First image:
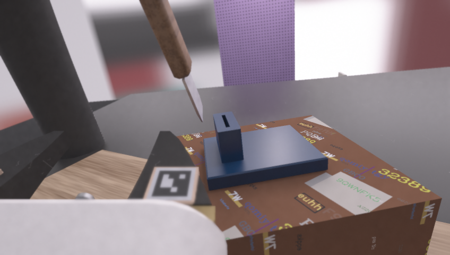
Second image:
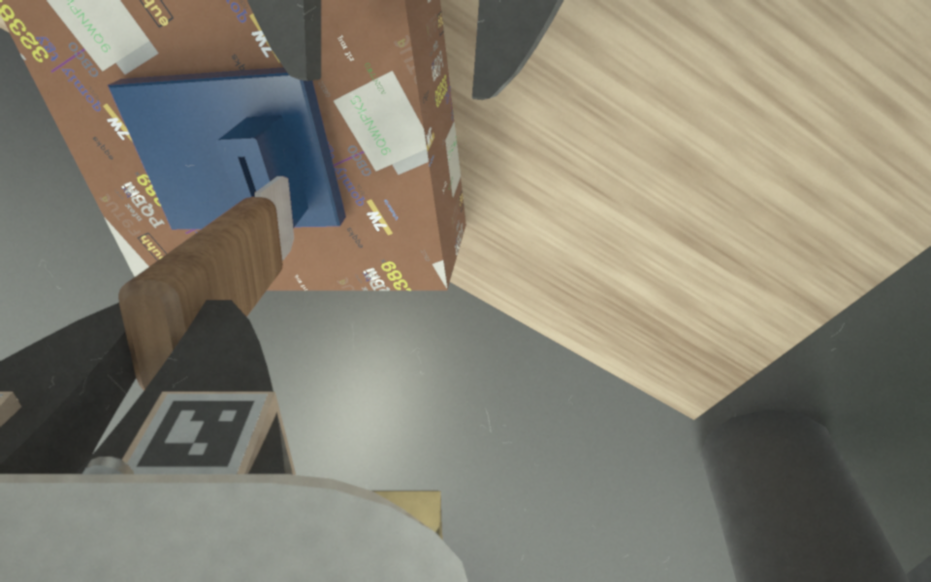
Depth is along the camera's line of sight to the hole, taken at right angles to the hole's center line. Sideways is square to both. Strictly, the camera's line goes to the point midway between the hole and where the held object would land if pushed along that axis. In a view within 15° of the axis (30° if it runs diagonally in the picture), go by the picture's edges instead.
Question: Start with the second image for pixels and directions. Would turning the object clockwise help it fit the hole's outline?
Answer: No.
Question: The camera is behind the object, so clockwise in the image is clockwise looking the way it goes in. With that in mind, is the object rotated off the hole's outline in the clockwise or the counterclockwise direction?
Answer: It's rotated off in the clockwise direction.
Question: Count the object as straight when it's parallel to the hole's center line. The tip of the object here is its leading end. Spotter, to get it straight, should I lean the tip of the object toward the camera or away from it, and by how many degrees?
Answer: Toward the camera, 18°
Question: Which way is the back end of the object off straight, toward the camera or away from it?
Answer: Toward the camera, by 18°.
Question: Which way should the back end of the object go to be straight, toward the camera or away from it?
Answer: Away from the camera, by 18°.
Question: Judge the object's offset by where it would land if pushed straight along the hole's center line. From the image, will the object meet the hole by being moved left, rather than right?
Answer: Yes
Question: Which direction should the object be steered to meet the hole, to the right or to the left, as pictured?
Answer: It should be steered to the left.
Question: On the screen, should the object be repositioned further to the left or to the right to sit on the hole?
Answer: It should be repositioned further to the left.
